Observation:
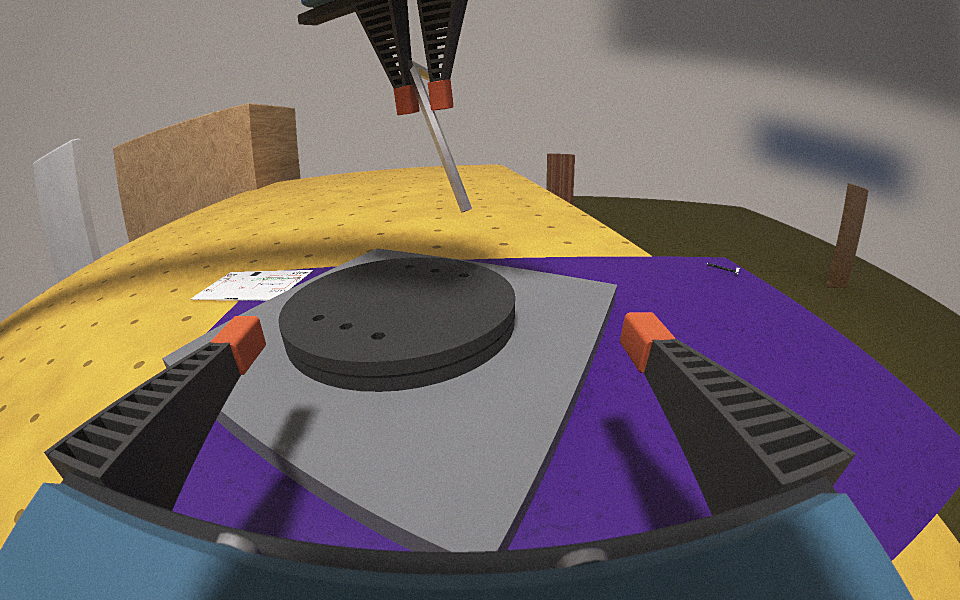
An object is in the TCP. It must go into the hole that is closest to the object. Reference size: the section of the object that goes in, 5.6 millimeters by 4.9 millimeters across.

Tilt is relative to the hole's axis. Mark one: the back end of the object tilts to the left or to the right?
left
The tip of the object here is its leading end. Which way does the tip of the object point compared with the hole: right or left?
Right
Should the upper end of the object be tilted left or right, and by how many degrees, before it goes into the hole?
Right, 19.3 degrees
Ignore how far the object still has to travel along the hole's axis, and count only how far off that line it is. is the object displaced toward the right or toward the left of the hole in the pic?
toward the right
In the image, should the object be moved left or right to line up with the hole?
Left
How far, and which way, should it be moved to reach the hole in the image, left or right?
2 mm left
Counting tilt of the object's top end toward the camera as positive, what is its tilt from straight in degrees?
-12.3°
